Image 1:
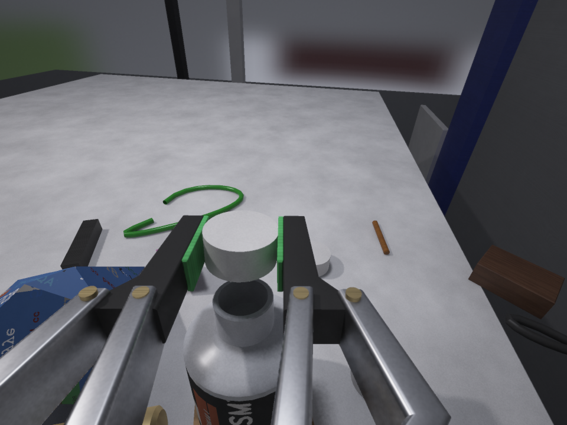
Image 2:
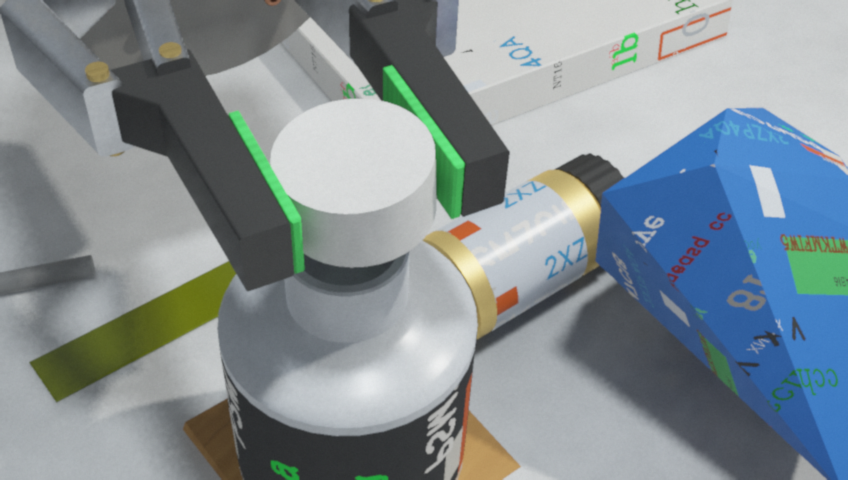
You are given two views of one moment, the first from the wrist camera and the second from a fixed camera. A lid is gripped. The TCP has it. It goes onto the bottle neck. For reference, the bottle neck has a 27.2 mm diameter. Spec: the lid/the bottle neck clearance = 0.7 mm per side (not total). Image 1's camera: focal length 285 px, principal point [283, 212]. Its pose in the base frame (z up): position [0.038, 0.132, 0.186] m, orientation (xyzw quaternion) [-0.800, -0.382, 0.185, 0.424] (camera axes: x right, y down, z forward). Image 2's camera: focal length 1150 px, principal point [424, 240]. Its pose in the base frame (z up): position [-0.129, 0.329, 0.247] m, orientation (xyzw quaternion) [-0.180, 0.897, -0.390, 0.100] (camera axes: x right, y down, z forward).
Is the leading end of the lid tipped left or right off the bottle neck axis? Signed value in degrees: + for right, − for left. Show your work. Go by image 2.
Leading end at [358, 208]
10 mm back along its center line: [354, 173]
If it were straight, that would be at [357, 172]
The difference has a component of 3.1 px left
At about 5.2 px/mm, that's 3.1 / 5.2 = 0.6 mm
Its tail end leans asin(0.6 / 10) = 3° that way, so its leading end points right
Final answer: 3
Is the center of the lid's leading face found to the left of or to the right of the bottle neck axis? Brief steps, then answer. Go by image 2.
Leading end at [358, 208], bottle neck at [345, 245]
Gap along the axis ≈ 16.8 mm
Pushed straight on, it lands at [359, 264]
Its miss has a component of 13.0 px right
Scale that way ≈ 4.74 px/mm
Offset = 13.0 / 4.74 = 2.7 mm
Final answer: right
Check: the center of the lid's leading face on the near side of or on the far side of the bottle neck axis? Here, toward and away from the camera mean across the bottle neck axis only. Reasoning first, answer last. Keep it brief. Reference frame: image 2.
Image 2: leading end at [358, 208], bottle neck at [345, 245]
Image 1: leading end at [241, 257], bottle neck at [243, 296]
Let g be the gap along the axis, d the offset away from image 2's camera, and s the offset to the right in image 2
s ≈ 2.7 mm
In image 2 it looks 7.3 mm out along the axis: 0.67 g + 0.74 d - 0.01 s = 7.3
In image 1 it looks 16.2 mm out along the axis: 0.72 g - 0.58 d + 0.39 s = 16.2
Solving: g = 16.8 mm, d = -5.3 mm
Final answer: near side
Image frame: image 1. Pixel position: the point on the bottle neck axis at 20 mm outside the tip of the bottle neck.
[240, 260]
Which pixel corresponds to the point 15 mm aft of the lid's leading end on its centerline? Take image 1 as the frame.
[241, 229]
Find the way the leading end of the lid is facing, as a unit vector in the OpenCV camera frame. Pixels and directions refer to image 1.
[-0.06, 0.87, 0.49]
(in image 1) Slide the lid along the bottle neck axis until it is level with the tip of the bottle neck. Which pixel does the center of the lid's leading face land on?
[243, 286]
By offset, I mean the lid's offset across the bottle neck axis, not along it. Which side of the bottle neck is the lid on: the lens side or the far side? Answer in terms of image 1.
the far side
